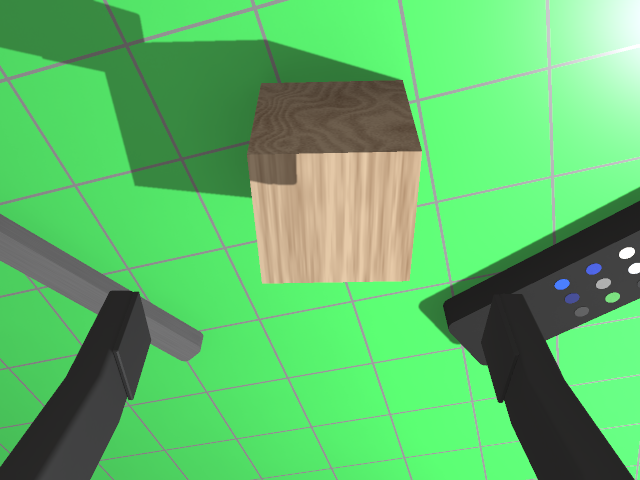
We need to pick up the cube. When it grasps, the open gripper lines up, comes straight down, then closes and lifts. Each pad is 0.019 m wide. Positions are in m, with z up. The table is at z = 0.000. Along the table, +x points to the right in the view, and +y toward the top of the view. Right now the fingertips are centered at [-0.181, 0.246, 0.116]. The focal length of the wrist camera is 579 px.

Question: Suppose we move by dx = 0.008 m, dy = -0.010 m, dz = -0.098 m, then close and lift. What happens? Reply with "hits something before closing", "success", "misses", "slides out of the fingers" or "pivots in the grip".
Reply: success

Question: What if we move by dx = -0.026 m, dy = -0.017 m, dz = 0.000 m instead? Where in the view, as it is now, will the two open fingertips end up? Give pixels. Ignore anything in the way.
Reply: [67, 356] and [387, 359]

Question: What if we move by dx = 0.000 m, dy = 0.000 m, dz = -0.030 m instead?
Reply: [168, 246] and [465, 248]

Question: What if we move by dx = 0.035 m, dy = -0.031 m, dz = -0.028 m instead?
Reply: [285, 322] and [554, 324]

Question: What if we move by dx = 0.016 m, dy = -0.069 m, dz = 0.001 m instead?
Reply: [230, 461] and [498, 463]

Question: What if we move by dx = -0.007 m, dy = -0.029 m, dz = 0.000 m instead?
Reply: [141, 384] and [447, 386]

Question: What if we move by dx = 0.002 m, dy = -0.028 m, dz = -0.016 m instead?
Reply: [180, 340] and [465, 342]

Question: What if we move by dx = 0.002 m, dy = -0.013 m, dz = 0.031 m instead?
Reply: [132, 445] and [512, 447]

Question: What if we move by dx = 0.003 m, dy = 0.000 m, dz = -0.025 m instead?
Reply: [175, 257] and [479, 260]
